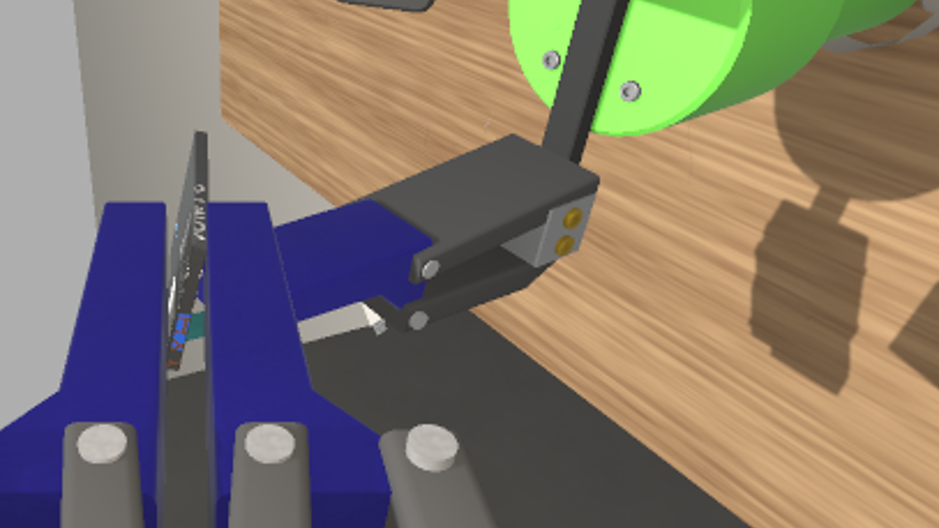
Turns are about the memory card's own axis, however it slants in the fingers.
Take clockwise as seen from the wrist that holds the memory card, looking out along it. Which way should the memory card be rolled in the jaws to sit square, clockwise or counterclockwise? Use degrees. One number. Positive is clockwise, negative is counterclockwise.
-10
